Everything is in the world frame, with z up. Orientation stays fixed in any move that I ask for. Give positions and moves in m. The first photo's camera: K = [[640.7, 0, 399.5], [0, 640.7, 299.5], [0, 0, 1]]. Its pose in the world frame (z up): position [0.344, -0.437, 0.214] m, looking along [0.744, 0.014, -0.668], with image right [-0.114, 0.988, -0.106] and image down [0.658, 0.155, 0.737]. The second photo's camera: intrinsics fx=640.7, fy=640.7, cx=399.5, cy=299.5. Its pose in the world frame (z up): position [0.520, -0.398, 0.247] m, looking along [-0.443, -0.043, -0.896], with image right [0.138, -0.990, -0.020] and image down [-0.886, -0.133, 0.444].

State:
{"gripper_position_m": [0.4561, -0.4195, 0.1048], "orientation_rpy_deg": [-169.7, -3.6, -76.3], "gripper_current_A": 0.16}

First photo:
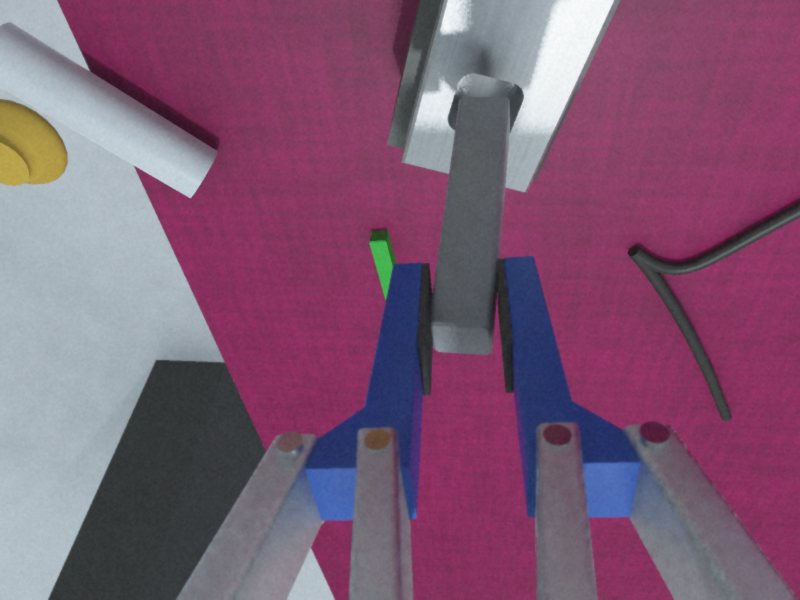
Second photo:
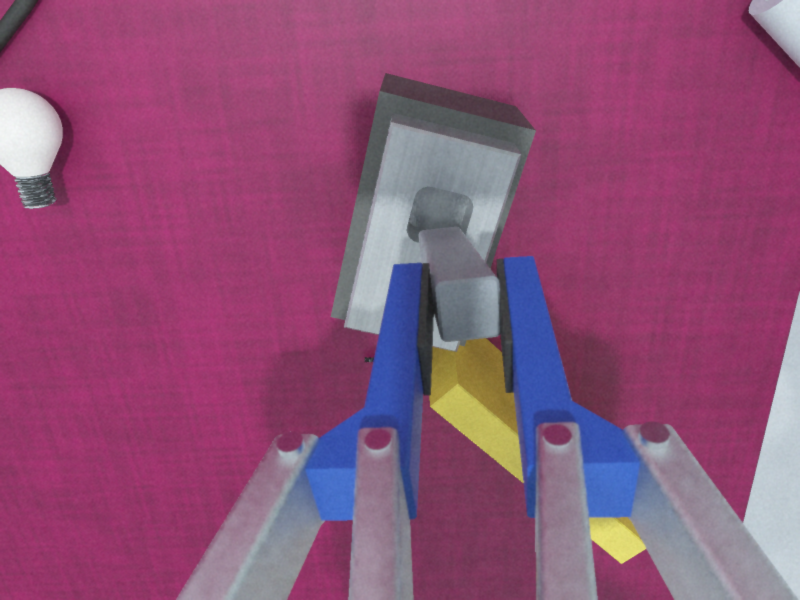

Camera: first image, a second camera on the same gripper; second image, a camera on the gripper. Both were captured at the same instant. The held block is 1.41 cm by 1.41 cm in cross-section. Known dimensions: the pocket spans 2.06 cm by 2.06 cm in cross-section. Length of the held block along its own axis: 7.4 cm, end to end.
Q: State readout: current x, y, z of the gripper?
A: [0.4561, -0.4195, 0.1048]
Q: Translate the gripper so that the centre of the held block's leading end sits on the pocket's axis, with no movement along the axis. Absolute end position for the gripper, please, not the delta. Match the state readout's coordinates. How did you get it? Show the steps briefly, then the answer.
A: Now at [0.4561, -0.4195, 0.1048]
Move by [0.0058, 0.0010, 0.0000]
x: 0.4561 + 0.0058 = 0.4619
y: -0.4195 + 0.0010 = -0.4185
z: 0.1048 + 0.0000 = 0.1048
Answer: [0.4619, -0.4185, 0.1048]
